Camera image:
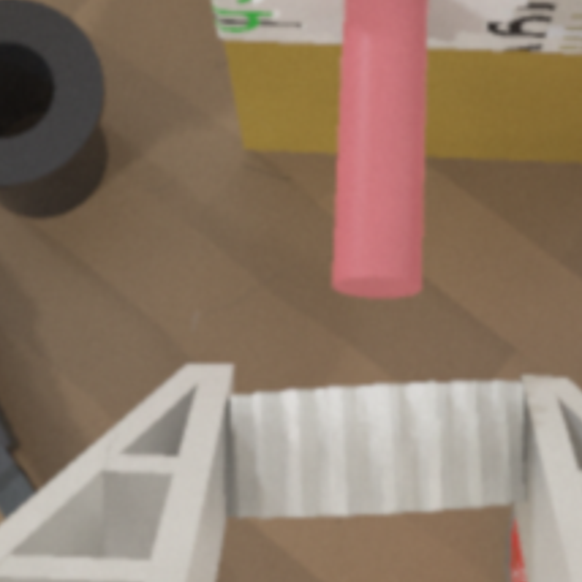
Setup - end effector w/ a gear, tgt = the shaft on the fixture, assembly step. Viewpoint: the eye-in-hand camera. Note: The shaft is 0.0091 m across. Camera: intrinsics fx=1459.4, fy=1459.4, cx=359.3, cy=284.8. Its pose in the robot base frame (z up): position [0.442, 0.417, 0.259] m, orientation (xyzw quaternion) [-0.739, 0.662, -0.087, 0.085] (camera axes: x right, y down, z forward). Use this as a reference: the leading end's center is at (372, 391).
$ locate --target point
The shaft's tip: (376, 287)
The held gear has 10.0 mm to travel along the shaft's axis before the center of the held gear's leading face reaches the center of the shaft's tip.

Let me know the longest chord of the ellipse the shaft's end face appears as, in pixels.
87 px
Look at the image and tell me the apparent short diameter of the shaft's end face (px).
21 px
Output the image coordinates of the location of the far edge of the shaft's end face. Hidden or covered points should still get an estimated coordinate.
(376, 297)
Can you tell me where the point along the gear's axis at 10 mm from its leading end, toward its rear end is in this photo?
(377, 487)
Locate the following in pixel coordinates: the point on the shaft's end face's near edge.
(377, 276)
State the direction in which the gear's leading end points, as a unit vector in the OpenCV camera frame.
[-0.05, -0.99, 0.11]
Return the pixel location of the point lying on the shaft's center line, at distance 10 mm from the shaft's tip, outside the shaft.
(373, 383)
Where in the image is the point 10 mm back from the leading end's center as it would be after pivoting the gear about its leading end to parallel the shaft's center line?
(369, 487)
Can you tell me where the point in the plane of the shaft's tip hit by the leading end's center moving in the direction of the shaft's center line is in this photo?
(375, 298)
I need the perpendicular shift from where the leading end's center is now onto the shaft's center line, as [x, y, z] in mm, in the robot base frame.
[0.0, 0.0, 5.1]
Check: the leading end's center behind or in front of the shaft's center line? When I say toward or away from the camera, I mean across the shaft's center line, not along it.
behind
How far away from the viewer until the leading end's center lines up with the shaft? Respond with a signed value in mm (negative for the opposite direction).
-5.1
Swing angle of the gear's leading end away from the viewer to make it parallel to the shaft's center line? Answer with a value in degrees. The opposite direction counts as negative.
+7.7
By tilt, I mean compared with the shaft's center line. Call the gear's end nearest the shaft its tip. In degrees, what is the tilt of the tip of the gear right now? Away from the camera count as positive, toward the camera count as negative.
-7.7°
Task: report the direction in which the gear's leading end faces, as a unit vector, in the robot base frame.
[0.98, 0.16, 0.13]
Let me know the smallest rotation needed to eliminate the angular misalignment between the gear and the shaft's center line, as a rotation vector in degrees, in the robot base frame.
[-1, 8, -5]
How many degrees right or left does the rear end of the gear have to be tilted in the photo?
4.9° left.
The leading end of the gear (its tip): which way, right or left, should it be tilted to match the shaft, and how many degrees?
Right, 4.9°
